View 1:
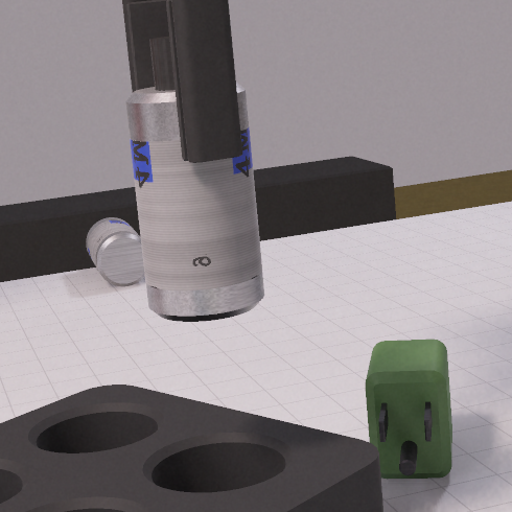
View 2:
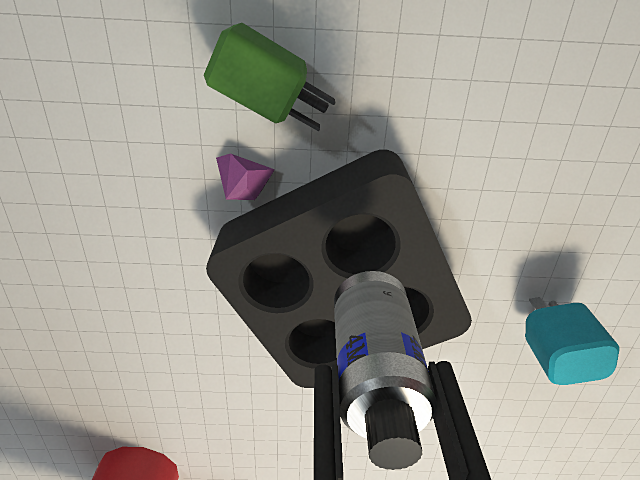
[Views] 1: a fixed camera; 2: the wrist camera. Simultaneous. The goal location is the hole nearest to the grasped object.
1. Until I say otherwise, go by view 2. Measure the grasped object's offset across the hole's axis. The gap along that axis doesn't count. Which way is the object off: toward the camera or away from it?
Toward the camera, 1.4 mm.
